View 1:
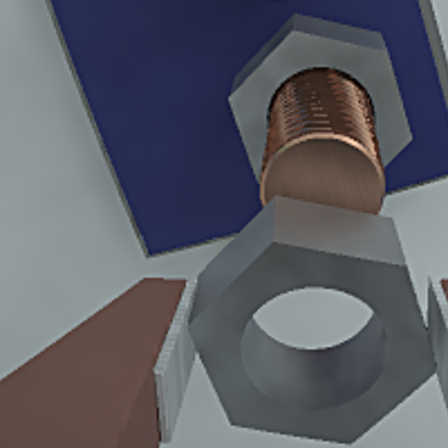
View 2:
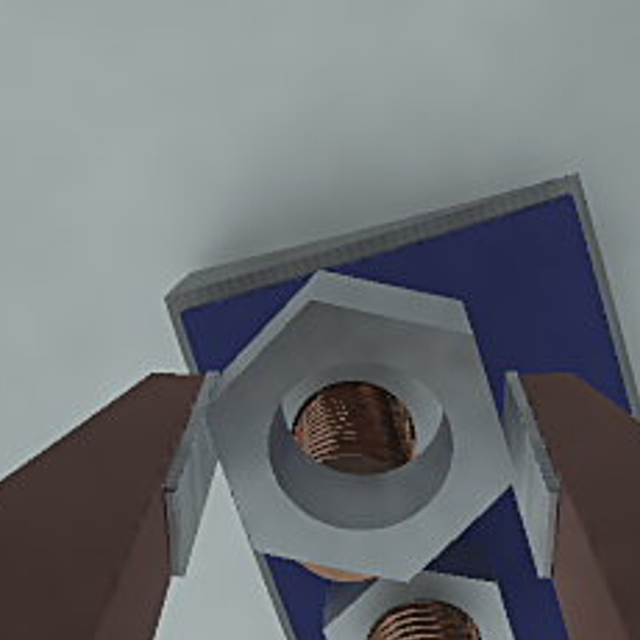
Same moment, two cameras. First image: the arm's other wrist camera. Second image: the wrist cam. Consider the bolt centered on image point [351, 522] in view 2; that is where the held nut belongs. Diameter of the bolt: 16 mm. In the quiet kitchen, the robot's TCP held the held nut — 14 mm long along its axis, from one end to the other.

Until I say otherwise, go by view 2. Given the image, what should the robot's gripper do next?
Swing the held nut's tail end 2.1° toward the camera, pivoting on its leading end. Shift the held nut 1.2 mm left and 14.2 mm away from the camera. Then slide it straight on.
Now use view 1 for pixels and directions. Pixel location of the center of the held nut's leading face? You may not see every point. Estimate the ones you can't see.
(312,294)
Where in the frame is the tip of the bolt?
(322,192)
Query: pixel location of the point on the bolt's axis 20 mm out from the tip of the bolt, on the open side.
(324,273)
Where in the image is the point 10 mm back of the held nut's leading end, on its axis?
(313,335)
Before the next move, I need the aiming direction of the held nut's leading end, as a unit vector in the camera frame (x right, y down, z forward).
[-0.02, -0.22, 0.97]
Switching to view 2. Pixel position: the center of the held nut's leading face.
(363,401)
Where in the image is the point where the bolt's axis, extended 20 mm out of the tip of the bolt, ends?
(349,608)
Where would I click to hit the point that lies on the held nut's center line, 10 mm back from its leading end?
(361,435)
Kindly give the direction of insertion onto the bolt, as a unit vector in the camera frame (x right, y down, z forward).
[0.00, 0.00, 1.00]
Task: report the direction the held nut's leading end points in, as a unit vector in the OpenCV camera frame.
[0.02, -0.04, 1.00]
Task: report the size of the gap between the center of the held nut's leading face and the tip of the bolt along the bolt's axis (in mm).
0.7 mm
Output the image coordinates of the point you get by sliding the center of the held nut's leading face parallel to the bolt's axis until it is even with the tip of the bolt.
(363,399)
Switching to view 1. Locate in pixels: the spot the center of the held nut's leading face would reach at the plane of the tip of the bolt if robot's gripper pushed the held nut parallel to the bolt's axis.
(312,291)
